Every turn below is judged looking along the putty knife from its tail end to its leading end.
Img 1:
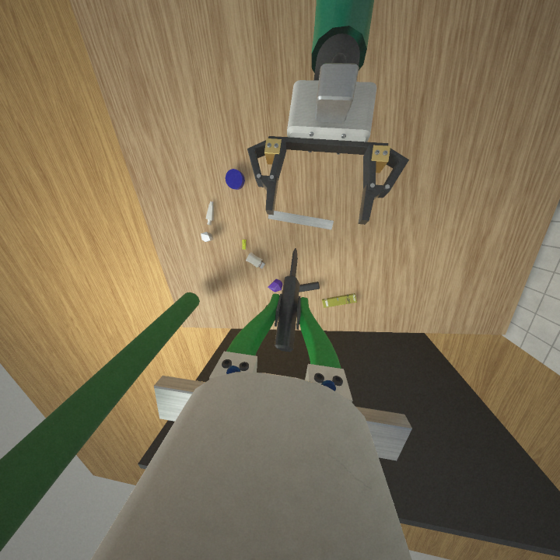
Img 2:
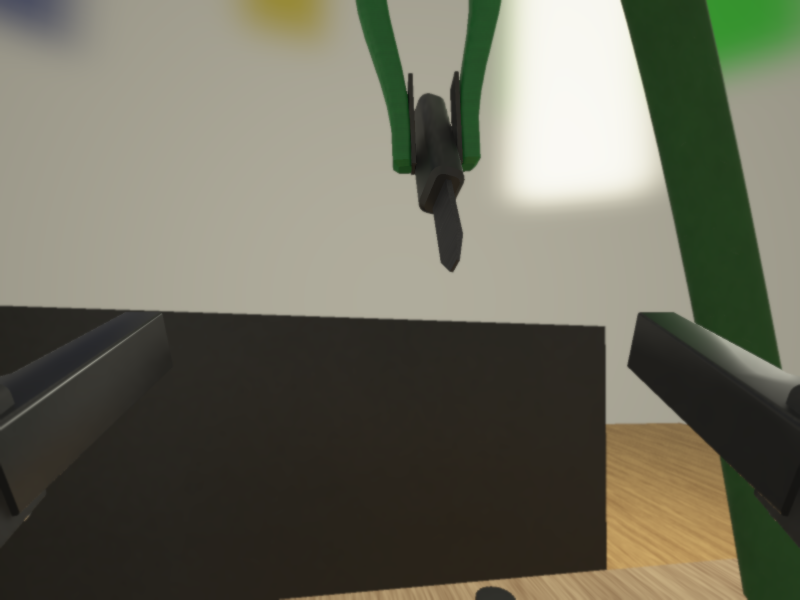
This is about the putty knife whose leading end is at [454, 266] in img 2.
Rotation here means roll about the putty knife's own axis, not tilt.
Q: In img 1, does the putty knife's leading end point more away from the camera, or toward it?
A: Away
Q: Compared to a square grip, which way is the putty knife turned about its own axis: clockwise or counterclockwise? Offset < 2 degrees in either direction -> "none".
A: Counterclockwise
